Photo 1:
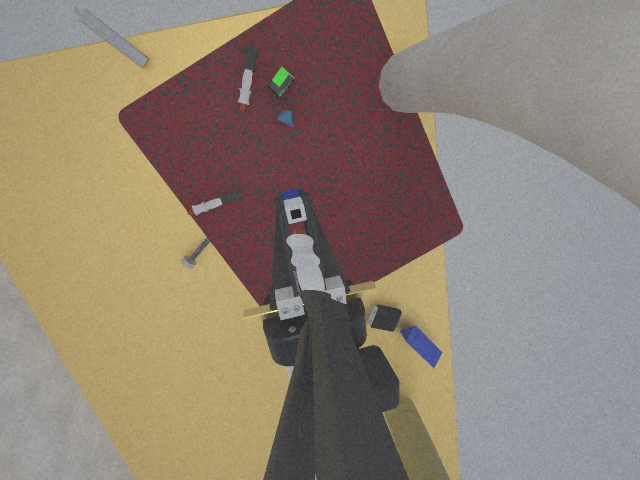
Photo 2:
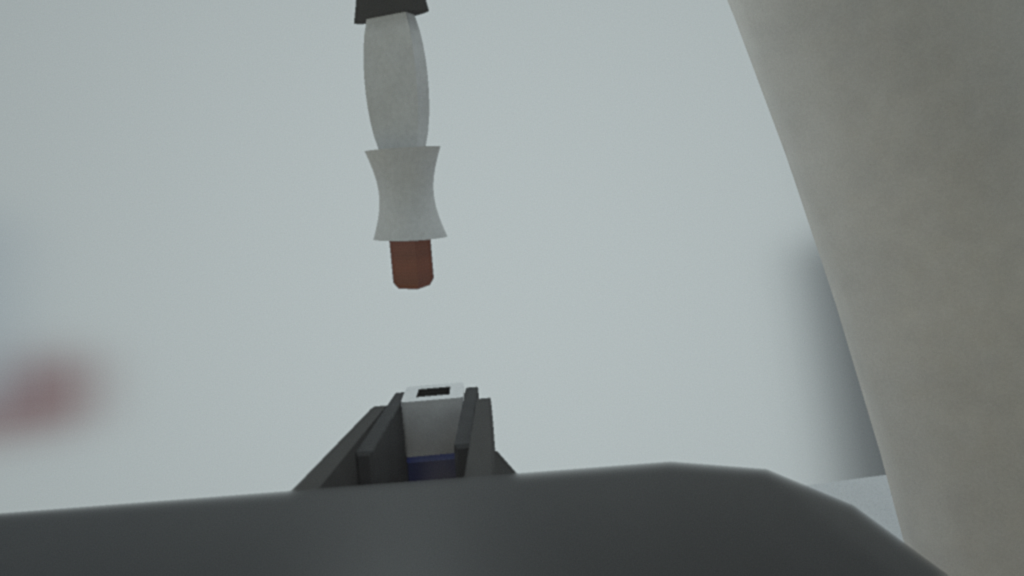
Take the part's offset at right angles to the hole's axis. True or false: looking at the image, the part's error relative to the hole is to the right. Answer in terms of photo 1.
False
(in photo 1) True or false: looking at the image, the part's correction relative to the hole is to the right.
True
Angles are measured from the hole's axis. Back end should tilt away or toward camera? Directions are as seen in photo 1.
toward
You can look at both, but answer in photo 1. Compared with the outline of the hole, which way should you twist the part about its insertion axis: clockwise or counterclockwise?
Twist it counterclockwise.
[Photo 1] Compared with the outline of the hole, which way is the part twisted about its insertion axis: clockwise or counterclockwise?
It's twisted clockwise.
